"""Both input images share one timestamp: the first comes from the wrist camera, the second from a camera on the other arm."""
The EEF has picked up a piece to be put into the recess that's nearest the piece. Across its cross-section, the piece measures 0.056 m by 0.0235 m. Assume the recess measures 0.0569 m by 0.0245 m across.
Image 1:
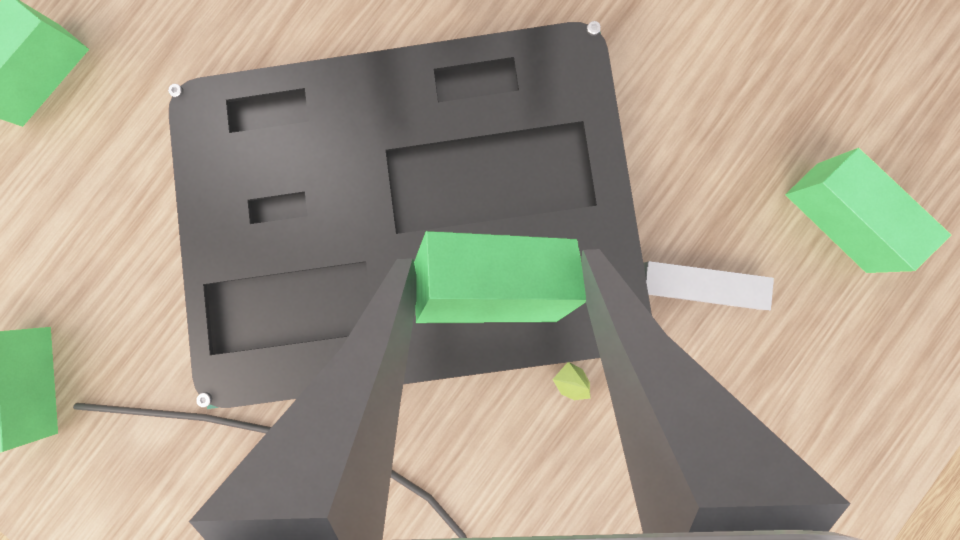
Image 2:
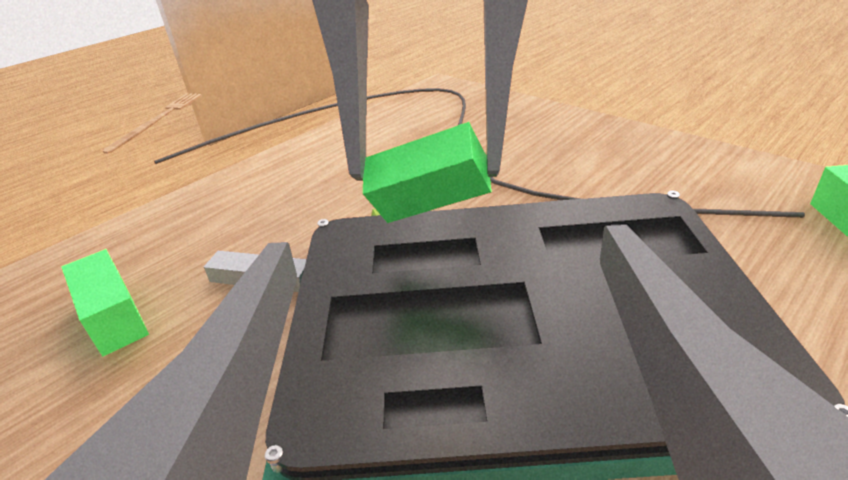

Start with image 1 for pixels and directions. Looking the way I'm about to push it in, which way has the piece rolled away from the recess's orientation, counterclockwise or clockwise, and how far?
Clockwise, 5.2°.
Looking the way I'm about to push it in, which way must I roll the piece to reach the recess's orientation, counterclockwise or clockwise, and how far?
Counterclockwise, 5.2°.
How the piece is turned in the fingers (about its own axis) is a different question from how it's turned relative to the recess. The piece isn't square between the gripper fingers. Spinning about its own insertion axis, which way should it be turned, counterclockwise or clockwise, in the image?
clockwise
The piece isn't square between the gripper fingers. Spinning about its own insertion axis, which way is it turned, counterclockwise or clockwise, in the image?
counterclockwise
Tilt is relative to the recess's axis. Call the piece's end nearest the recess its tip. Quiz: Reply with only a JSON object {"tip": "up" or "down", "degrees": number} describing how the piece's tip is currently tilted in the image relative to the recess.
{"tip": "down", "degrees": 20.4}
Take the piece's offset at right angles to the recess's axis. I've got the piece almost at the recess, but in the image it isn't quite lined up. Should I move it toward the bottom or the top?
top
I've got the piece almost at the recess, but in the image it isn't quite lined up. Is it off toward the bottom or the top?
bottom
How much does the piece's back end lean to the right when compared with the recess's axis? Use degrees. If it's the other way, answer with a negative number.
18.0
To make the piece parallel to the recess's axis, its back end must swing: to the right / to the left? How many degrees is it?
Left, 18.0°
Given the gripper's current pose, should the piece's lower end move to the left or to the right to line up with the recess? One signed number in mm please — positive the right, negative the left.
7.9
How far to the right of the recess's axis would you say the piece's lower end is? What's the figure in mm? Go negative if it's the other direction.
-7.9
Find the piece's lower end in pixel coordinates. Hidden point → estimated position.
(486, 293)
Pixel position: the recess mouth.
(504, 278)
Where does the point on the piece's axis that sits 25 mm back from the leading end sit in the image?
(508, 268)
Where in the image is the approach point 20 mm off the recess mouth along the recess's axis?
(505, 277)
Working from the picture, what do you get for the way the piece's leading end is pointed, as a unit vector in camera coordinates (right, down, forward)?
[-0.28, 0.41, 0.87]
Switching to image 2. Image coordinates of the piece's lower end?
(437, 190)
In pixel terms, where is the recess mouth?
(425, 254)
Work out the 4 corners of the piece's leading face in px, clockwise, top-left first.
(388, 188), (487, 156), (491, 193), (387, 223)
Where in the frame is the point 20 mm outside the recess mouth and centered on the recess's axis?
(422, 224)
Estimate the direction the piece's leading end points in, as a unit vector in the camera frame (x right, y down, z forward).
[0.41, 0.51, 0.76]
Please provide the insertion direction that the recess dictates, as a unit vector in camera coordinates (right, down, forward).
[0.08, 0.80, 0.59]
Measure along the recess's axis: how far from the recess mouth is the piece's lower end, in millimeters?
36.2 mm
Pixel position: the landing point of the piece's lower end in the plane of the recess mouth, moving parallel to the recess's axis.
(441, 247)
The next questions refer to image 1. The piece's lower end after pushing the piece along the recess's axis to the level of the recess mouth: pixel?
(487, 292)
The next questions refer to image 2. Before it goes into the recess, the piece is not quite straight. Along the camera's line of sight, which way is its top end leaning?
Toward the camera
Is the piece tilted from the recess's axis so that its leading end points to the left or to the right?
Right
